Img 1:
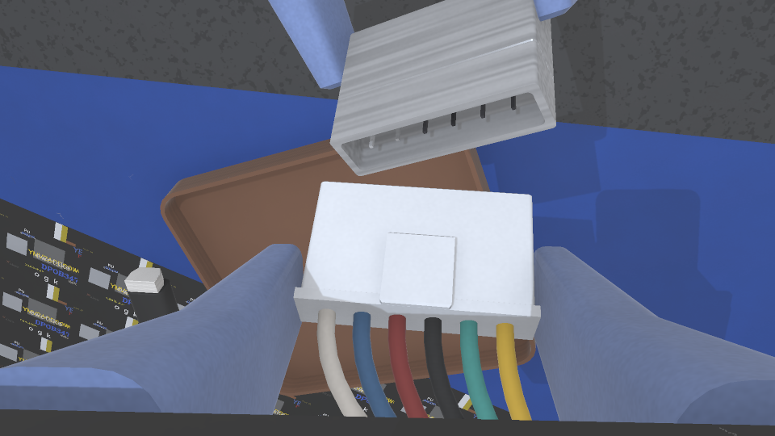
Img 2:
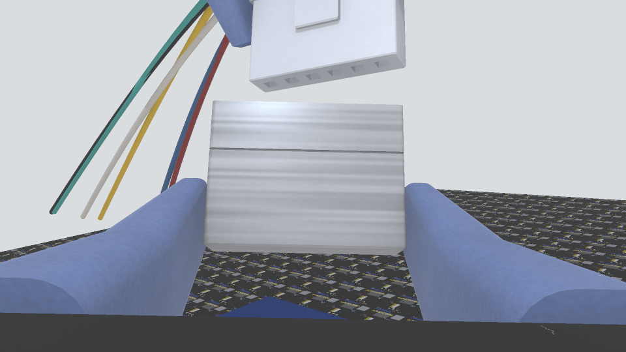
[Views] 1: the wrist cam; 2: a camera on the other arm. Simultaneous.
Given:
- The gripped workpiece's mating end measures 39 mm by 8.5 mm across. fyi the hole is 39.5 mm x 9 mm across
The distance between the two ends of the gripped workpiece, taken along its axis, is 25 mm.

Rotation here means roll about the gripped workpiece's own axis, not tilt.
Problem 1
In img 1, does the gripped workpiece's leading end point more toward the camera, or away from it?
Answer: Away
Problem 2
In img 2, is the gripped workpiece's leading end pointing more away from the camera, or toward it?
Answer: Toward
